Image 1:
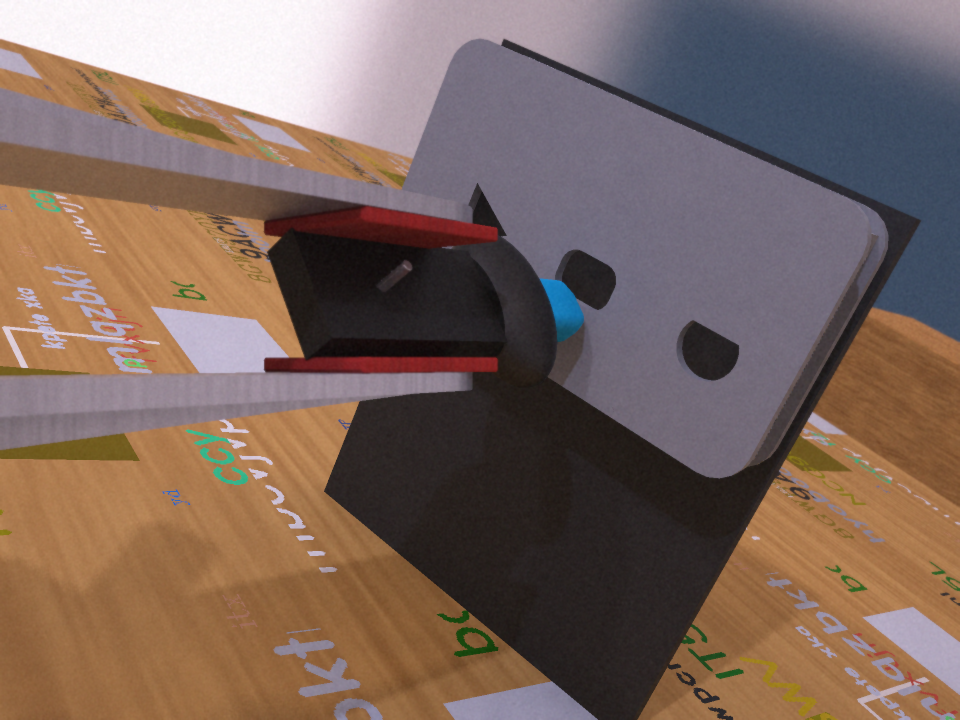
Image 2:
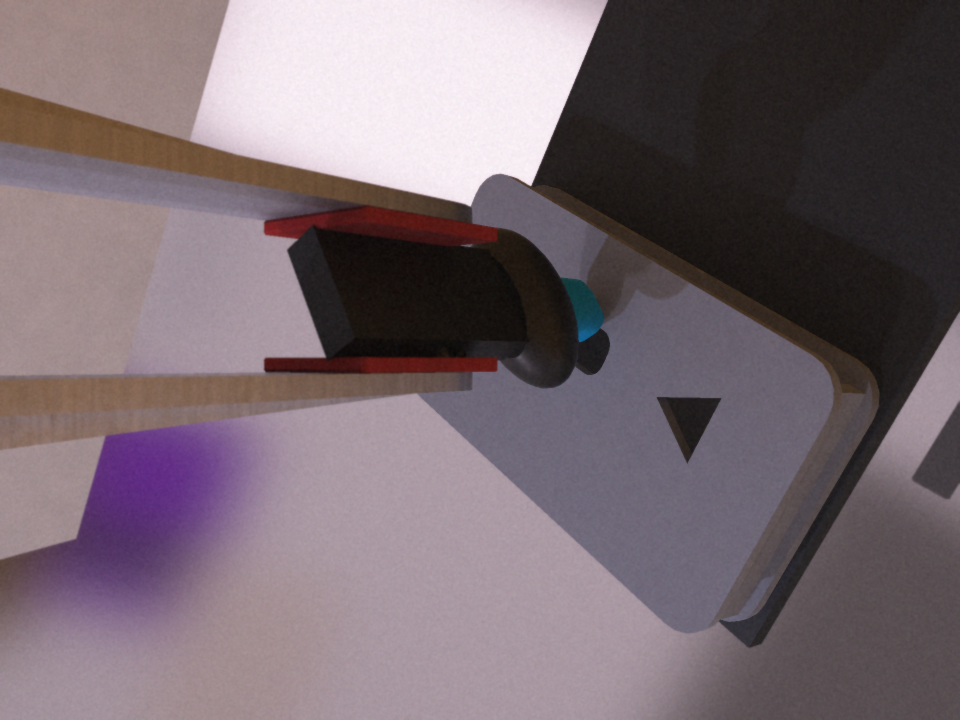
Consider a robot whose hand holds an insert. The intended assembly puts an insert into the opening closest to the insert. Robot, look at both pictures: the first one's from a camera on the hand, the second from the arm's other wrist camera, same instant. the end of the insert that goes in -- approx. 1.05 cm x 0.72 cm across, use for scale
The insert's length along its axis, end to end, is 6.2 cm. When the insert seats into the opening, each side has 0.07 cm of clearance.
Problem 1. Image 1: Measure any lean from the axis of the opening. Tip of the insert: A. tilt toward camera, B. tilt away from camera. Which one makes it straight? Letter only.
B

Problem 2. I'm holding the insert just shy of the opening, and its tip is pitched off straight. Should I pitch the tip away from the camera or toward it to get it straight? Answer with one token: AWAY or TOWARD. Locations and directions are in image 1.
AWAY

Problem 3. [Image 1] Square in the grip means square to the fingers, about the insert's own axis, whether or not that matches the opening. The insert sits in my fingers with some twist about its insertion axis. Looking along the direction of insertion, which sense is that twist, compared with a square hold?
Counterclockwise

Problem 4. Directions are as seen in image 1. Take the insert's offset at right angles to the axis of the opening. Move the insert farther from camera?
No

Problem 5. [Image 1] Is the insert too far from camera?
Yes

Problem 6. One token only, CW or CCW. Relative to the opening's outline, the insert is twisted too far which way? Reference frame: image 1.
CW

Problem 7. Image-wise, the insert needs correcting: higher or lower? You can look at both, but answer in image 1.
Higher

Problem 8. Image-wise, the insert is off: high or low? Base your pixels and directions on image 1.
Low

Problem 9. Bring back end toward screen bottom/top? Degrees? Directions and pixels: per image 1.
Toward screen bottom, 2°
